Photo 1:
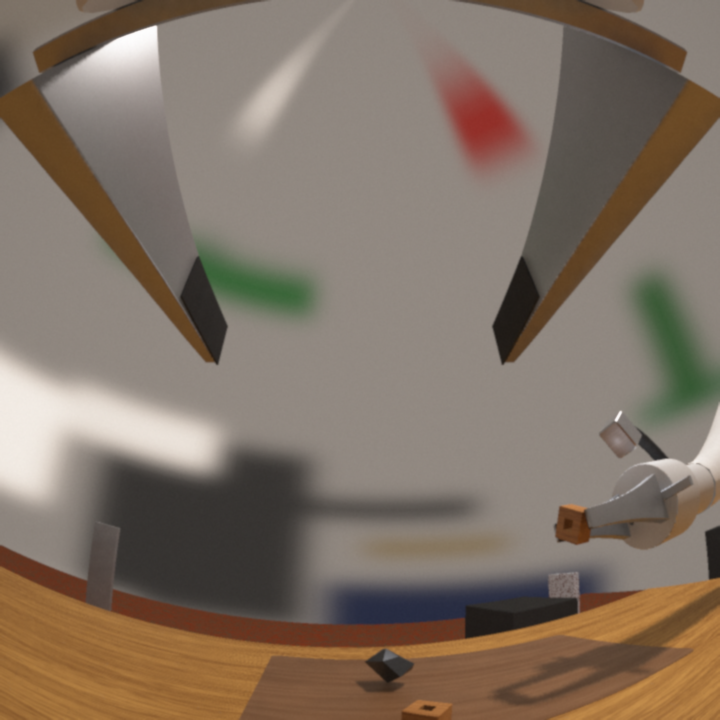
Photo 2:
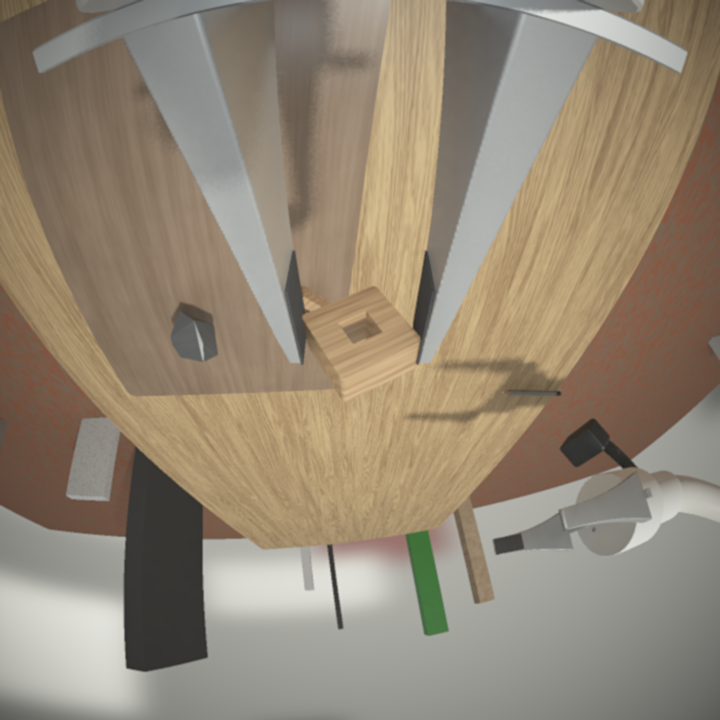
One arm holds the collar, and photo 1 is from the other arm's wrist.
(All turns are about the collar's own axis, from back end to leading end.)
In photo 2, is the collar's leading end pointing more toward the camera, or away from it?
Away
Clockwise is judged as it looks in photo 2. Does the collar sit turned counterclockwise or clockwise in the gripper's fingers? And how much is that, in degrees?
29.9 deg counterclockwise
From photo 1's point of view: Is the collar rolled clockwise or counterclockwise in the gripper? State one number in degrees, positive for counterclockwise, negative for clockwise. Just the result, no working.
-29.9
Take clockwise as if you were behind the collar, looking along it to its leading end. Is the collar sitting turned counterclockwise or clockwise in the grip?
Counterclockwise
